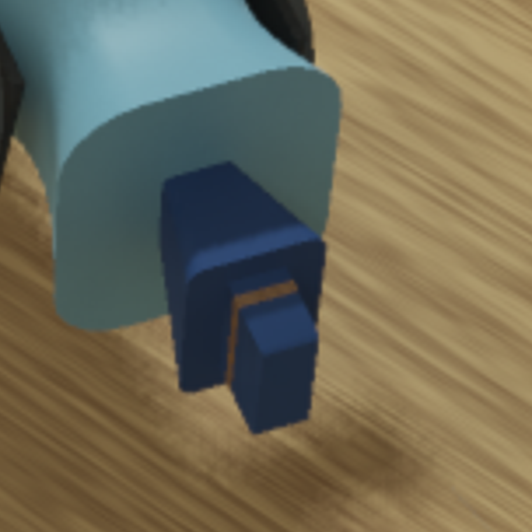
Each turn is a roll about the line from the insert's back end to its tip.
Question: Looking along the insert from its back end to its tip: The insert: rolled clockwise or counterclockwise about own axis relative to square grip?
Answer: clockwise
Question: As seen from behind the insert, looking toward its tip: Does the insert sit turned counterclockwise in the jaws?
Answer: no
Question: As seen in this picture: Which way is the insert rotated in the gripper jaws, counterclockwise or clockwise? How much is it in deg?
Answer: 9.2° counterclockwise
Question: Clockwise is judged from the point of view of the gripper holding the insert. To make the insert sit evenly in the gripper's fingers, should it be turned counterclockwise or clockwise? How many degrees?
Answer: 9.2° counterclockwise
